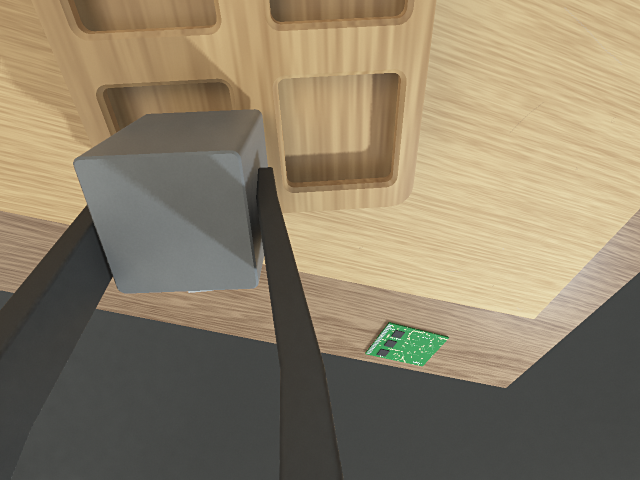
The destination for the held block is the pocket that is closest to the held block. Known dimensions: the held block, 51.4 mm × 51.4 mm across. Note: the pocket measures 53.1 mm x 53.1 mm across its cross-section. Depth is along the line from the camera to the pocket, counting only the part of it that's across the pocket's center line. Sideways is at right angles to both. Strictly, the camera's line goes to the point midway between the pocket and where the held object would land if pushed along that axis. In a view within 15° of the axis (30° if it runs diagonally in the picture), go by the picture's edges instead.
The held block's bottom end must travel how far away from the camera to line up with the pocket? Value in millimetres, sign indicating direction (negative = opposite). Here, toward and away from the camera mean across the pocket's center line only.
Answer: -0.4

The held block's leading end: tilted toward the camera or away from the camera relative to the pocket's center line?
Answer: away

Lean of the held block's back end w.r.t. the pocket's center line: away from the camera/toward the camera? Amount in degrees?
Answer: toward, 6°

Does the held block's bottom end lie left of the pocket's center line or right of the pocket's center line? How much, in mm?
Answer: right, 16.8 mm

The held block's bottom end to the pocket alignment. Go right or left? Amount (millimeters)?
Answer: left, 16.8 mm

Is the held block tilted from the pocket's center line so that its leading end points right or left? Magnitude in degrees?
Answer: right, 6°

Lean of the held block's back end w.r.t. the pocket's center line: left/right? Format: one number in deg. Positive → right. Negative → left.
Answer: -6

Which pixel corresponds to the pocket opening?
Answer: [179, 146]

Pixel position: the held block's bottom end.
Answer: [212, 168]

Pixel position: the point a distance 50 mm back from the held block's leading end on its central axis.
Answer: [180, 217]

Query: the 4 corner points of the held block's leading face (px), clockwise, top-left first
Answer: [143, 115], [260, 110], [272, 215], [170, 219]

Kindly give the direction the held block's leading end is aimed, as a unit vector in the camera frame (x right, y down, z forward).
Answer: [-0.01, -0.50, 0.87]

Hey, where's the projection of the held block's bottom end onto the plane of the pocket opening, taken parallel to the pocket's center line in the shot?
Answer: [214, 161]

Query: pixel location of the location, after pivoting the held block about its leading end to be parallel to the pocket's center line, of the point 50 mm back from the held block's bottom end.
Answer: [191, 235]

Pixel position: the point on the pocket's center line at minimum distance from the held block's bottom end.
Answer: [175, 152]
